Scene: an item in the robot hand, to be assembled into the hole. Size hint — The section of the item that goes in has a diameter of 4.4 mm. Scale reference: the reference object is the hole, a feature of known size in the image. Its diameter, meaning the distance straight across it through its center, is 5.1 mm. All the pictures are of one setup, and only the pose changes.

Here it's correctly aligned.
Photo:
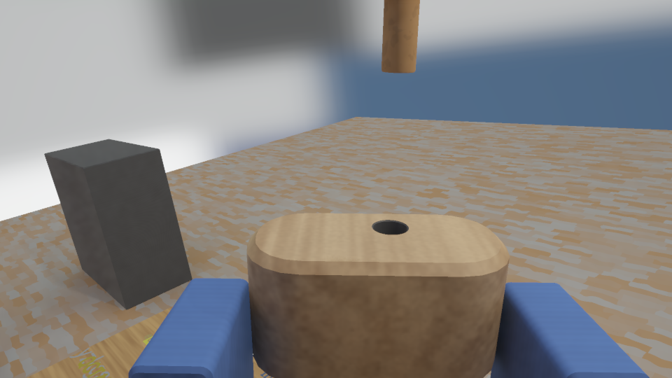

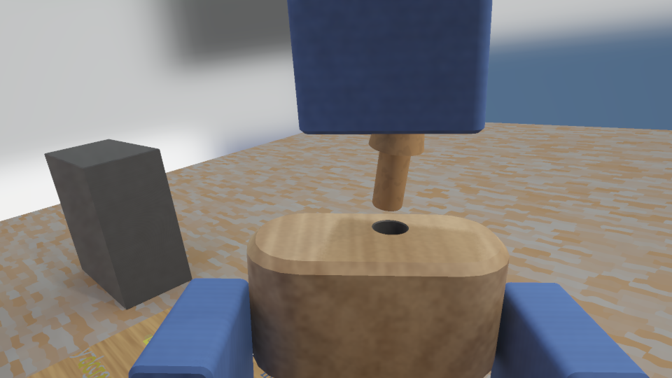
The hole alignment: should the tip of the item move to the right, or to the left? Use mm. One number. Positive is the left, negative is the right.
-0.6
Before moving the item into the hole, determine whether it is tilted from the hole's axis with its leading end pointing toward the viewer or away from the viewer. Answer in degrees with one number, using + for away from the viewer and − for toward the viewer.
4
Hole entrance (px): (390, 227)
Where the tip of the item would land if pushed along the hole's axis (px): (386, 223)

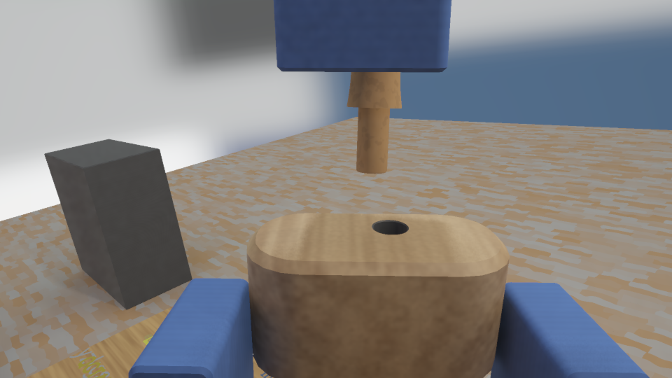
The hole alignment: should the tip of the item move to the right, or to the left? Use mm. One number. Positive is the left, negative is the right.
-3.1
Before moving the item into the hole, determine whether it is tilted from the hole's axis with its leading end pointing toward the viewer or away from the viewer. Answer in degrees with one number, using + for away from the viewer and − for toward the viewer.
-8
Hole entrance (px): (390, 227)
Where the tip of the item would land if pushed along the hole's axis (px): (369, 222)

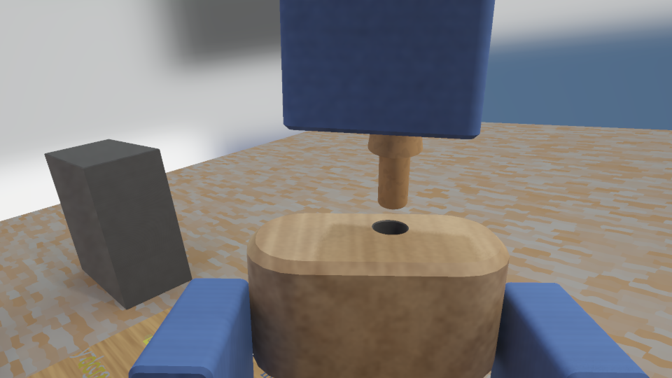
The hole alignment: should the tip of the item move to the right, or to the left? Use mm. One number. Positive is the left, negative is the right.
0.1
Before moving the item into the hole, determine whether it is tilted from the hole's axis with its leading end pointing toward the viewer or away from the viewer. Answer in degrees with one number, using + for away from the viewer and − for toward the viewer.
10
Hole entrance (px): (390, 227)
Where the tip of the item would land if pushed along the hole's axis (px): (391, 219)

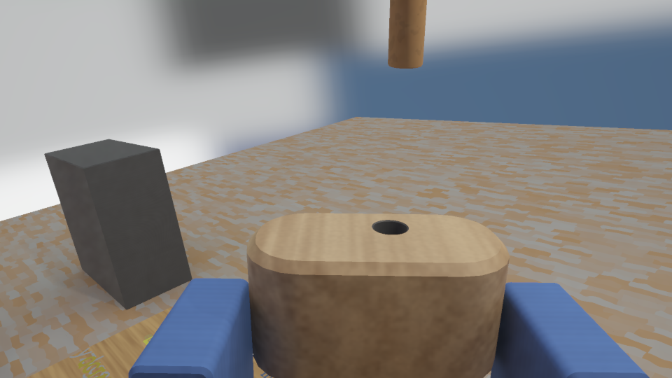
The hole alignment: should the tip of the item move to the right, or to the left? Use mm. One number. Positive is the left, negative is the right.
0.8
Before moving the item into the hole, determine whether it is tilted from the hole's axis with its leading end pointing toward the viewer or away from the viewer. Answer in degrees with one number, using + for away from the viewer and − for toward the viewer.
7
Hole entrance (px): (390, 227)
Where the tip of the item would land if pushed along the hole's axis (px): (395, 229)

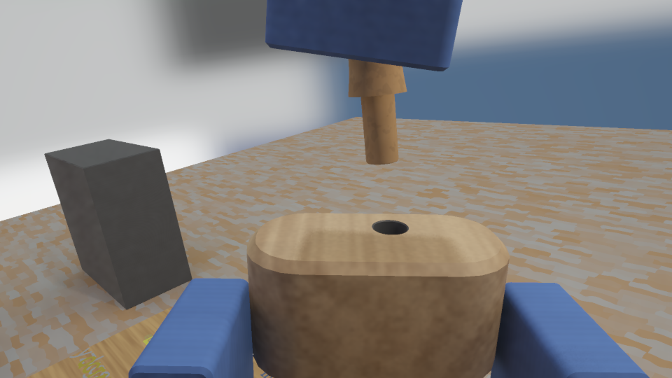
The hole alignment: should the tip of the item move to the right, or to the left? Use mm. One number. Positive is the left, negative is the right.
-1.5
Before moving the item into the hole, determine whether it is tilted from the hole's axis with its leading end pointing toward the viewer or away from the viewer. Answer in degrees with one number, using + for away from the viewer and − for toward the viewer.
-4
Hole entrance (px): (390, 227)
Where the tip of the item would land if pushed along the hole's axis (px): (379, 230)
